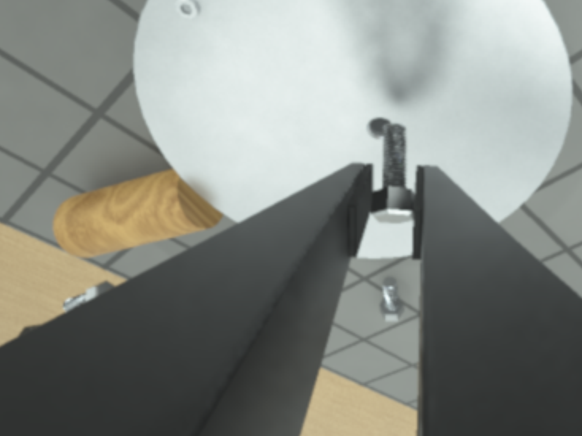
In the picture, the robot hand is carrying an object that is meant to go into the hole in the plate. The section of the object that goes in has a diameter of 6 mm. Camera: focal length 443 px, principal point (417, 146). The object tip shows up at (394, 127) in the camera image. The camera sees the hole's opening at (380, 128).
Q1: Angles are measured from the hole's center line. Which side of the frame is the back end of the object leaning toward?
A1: Right

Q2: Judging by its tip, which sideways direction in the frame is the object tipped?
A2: Left

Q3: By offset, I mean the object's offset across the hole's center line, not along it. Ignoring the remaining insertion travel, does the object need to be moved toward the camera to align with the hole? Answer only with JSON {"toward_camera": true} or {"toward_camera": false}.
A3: {"toward_camera": false}

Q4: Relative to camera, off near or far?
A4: Near

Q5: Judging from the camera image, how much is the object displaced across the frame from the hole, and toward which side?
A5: 3.7 mm toward the right

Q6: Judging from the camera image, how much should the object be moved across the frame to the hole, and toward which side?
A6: 3.7 mm toward the left

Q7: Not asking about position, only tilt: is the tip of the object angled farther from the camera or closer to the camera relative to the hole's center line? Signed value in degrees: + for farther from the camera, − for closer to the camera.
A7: -25

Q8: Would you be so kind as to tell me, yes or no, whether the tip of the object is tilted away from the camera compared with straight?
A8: No
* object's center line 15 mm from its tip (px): (394, 184)
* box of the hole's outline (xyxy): [369, 119, 391, 137]
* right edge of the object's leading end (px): (406, 128)
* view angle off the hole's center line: 38 degrees
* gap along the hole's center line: 7.4 mm
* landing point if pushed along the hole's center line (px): (395, 110)
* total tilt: 26 degrees
